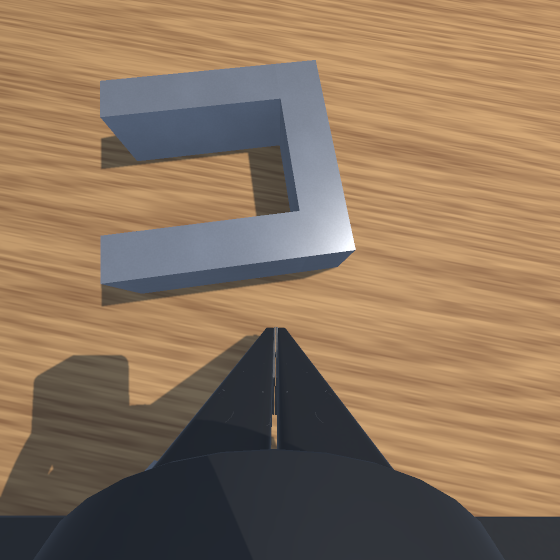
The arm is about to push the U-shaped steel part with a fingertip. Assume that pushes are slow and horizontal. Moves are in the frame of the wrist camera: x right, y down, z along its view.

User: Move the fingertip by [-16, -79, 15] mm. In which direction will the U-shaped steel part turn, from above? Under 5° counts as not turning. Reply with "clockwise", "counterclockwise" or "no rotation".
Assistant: no rotation
